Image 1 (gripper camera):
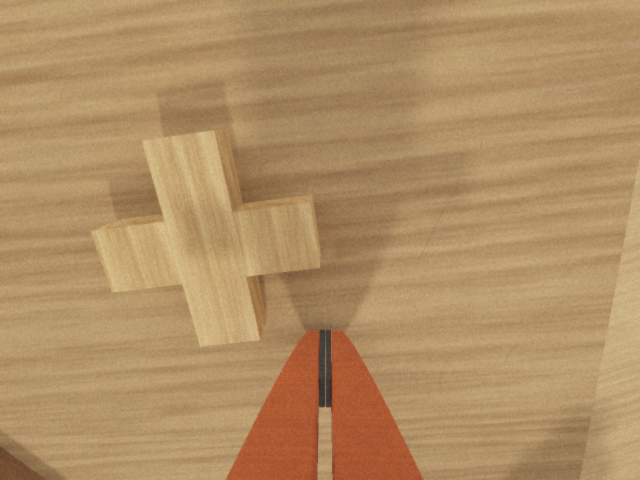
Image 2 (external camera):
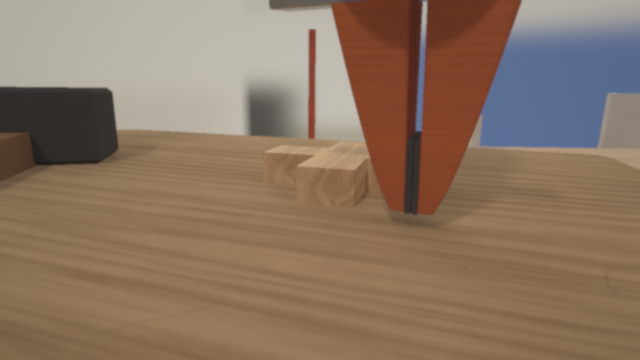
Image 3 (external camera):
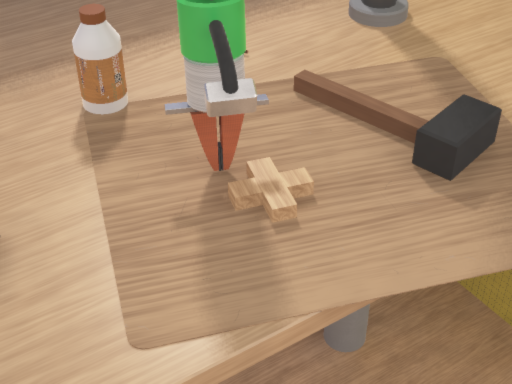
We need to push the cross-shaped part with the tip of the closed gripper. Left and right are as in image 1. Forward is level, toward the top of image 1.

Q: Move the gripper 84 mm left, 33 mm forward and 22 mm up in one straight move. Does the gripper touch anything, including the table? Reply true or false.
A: true

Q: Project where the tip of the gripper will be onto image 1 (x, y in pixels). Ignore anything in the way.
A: (104, 301)
